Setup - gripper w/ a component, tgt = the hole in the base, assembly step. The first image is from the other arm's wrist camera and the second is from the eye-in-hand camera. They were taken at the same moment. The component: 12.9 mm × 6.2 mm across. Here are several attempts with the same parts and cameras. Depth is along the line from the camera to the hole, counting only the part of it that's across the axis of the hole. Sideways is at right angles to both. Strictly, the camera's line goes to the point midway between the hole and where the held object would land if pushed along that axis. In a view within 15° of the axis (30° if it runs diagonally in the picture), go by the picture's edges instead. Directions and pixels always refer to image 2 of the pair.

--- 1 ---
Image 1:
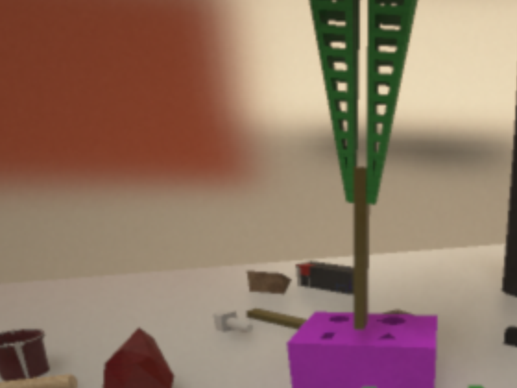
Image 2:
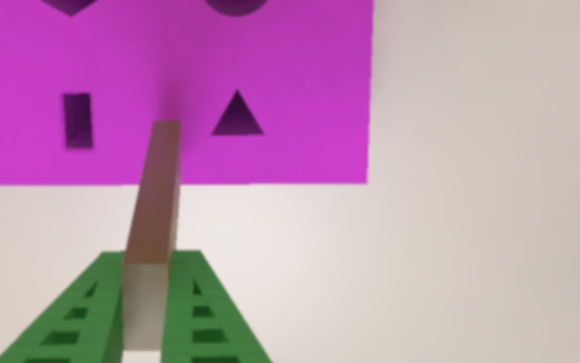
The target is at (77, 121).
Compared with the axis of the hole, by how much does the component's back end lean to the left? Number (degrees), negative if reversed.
-3
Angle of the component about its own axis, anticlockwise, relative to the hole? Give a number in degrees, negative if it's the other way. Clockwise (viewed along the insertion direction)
-1
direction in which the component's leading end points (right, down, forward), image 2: [0.04, -0.31, 0.95]

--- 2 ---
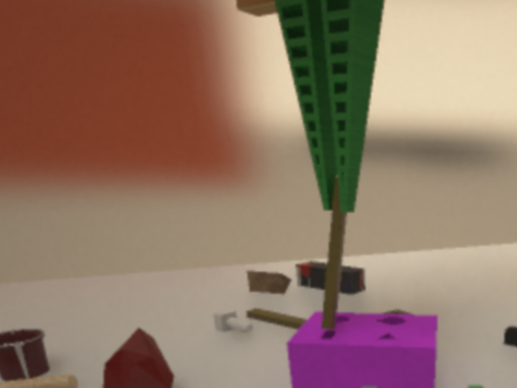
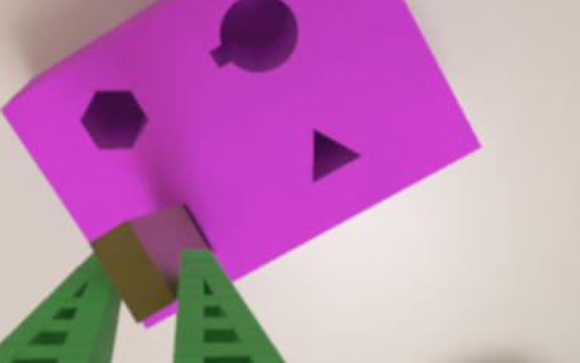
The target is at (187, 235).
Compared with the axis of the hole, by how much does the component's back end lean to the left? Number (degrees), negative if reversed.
4
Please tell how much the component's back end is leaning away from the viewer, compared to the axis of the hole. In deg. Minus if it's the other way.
-16
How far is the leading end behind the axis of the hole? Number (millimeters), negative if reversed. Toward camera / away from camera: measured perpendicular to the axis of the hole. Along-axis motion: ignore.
-1
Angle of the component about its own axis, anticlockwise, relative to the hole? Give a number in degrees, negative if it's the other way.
1
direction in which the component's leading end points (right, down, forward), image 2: [0.10, -0.03, 0.99]

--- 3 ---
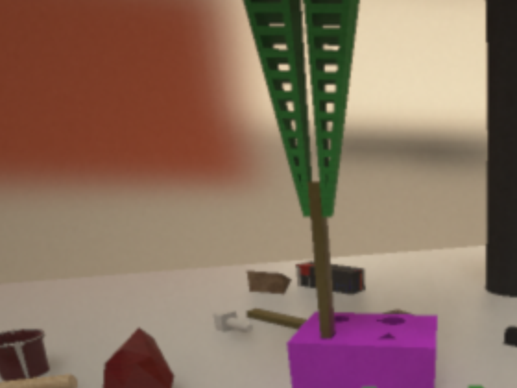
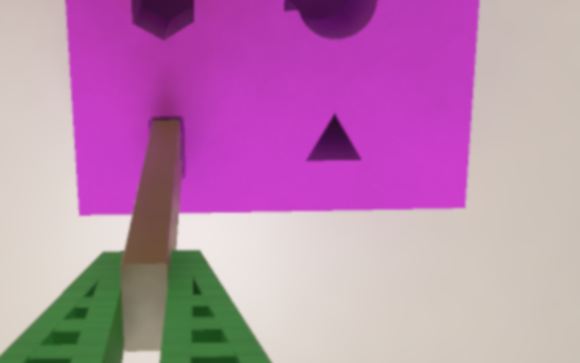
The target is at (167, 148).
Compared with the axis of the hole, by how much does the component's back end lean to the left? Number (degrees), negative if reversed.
0
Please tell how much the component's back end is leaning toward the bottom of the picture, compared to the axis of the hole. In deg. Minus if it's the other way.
0
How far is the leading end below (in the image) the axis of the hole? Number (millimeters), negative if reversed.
0
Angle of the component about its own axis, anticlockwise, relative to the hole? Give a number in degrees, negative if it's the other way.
0
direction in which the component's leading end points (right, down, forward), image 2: [0.04, -0.31, 0.95]
